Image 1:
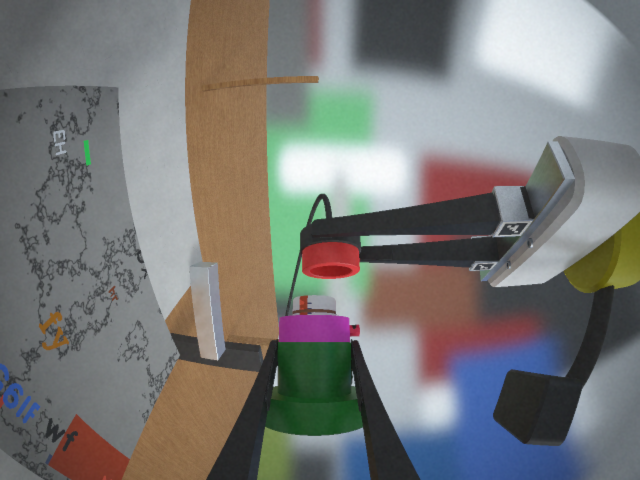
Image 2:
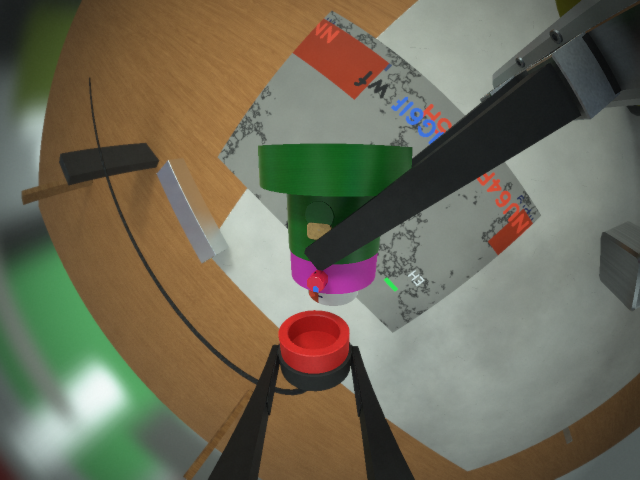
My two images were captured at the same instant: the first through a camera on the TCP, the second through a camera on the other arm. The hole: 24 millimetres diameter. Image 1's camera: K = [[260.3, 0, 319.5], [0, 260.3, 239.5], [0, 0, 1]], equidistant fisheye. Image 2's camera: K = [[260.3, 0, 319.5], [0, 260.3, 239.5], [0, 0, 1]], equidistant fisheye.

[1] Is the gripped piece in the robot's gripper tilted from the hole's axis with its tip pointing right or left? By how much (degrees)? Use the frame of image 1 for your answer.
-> 0°
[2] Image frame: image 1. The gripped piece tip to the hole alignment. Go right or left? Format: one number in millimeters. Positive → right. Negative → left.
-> 9.3
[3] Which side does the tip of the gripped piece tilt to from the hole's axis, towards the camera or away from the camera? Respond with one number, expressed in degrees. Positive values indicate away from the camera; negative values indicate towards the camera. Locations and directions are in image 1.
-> 1
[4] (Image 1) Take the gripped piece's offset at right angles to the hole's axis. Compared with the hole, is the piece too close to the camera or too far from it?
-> Too close
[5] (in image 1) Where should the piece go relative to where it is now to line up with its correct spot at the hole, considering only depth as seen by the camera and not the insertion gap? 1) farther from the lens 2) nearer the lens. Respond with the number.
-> 1
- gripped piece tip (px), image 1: (314, 299)
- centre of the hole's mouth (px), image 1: (330, 272)
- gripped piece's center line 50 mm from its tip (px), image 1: (314, 393)
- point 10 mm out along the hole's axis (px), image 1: (331, 289)
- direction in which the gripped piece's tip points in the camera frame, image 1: [0.00, -0.91, 0.41]
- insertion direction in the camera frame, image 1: [-0.01, -0.92, 0.39]
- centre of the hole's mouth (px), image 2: (313, 330)
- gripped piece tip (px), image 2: (333, 292)
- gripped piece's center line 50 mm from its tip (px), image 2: (335, 179)
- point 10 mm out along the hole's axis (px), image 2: (313, 313)
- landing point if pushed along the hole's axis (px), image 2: (332, 321)
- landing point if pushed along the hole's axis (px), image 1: (314, 269)
